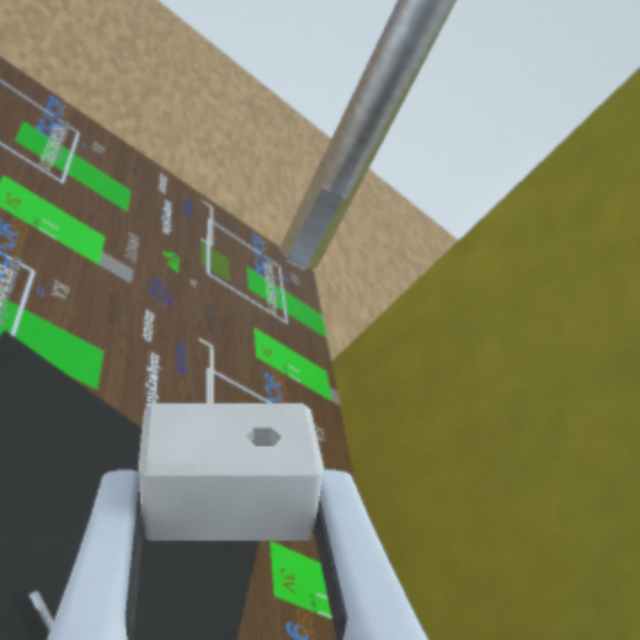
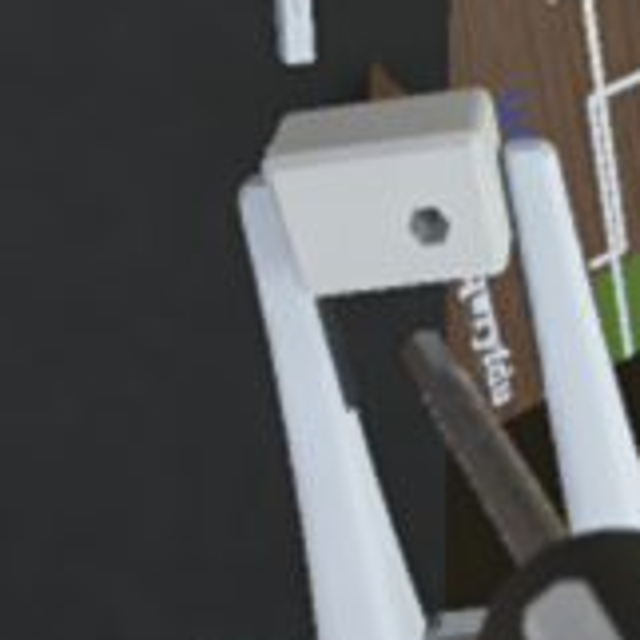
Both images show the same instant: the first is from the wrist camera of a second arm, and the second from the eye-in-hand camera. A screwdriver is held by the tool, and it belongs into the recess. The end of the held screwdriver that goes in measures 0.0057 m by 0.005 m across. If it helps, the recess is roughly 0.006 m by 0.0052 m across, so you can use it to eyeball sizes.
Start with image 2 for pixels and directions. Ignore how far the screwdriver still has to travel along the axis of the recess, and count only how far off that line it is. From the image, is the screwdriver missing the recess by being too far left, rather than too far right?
No
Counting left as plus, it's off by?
-2.8 mm
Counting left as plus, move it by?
2.8 mm
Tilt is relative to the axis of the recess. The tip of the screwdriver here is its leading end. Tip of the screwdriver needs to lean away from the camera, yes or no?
No
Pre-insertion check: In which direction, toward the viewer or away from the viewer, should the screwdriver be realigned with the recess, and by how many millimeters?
Toward the viewer, 0.7 mm
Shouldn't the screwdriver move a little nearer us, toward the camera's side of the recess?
Yes
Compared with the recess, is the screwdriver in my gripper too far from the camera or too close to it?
It's too far from the camera.
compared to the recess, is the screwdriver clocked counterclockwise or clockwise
clockwise
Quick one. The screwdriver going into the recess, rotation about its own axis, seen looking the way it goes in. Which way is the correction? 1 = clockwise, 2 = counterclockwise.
2
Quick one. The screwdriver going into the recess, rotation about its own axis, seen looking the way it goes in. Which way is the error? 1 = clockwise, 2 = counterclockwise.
1
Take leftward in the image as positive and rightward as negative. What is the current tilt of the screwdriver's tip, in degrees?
19°
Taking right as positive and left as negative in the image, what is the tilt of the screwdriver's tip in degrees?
-19°
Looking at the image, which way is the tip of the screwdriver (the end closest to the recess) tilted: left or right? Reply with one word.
left
